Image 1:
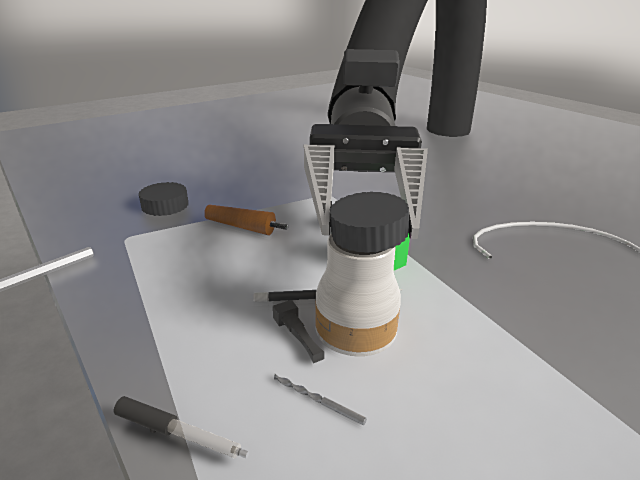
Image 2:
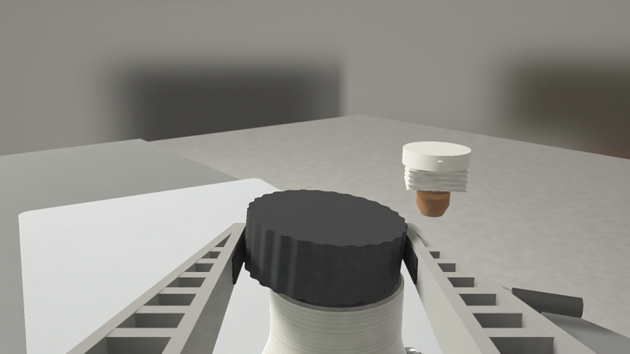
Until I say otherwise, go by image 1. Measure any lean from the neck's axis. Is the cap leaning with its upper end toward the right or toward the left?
Its upper end is leaning toward the left.

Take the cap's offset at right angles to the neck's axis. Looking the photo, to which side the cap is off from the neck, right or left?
Right

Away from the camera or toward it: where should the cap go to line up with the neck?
Toward it

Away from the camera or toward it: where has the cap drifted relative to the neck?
Away from it

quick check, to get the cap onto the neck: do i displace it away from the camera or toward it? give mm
toward the camera, 3.1 mm
